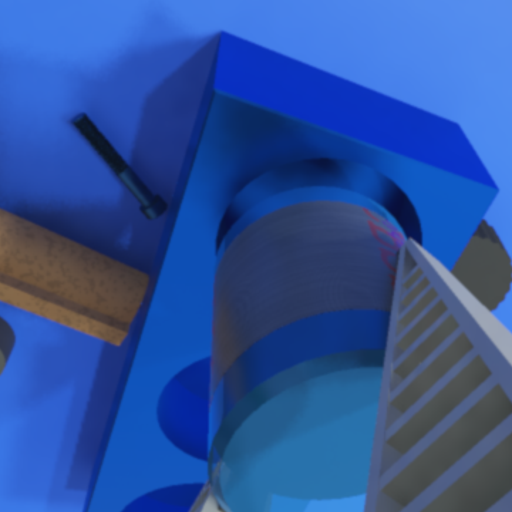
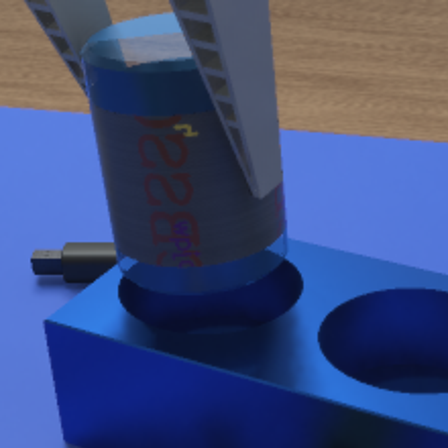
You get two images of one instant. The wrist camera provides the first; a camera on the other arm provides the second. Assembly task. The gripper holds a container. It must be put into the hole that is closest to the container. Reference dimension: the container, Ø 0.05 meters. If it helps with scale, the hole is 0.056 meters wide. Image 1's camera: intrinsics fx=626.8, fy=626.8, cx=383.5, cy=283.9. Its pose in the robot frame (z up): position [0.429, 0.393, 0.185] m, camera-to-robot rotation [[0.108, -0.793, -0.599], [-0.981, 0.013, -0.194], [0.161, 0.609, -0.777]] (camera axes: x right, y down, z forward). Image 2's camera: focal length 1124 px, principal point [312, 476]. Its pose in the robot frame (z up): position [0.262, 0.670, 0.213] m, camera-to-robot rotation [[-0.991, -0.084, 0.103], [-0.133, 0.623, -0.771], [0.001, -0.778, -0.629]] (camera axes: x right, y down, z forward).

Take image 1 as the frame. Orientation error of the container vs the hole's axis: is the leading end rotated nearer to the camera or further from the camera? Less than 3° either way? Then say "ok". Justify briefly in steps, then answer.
Leading end at [314, 272]
50 mm back along its center line: [343, 411]
If it were straight, that would be at [334, 424]
The difference has a component of 10.4 px nearer to the camera
At about 3.38 px/mm, that's 10.4 / 3.38 = 3.1 mm
Its tail end leans asin(3.1 / 50) = 4° that way, so its leading end points further from the camera
=> Further

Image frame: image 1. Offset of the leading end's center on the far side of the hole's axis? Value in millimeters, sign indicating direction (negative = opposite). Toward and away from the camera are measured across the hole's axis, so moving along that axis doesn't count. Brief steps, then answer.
Image 1: leading end at [314, 272], hole at [321, 252]
Image 2: leading end at [204, 258], hole at [210, 285]
Let g be the gap along the axis, d the offset away from image 1's camera, and s the offset to the right in image 1
s ≈ -2.6 mm
In image 1 it looks 4.8 mm out along the axis: 0.57 g + 0.82 d + 0.01 s = 4.8
In image 2 it looks 7.8 mm out along the axis: 0.87 g - 0.04 d + 0.49 s = 7.8
Solving: g = 10.4 mm, d = -1.3 mm
=> -1.3

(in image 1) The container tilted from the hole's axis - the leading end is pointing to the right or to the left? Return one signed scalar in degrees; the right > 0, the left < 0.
-2
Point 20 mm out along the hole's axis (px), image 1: [328, 298]
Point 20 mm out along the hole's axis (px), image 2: [207, 224]
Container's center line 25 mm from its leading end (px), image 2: [193, 177]
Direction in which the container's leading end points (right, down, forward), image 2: [0.06, 0.80, 0.59]
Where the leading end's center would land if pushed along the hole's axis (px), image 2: [206, 289]
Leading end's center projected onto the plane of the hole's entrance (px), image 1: [311, 249]

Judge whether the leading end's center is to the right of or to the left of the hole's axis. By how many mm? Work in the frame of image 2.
1.5 mm left

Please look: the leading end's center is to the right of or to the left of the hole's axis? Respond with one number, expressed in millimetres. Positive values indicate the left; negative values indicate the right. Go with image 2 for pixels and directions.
1.5
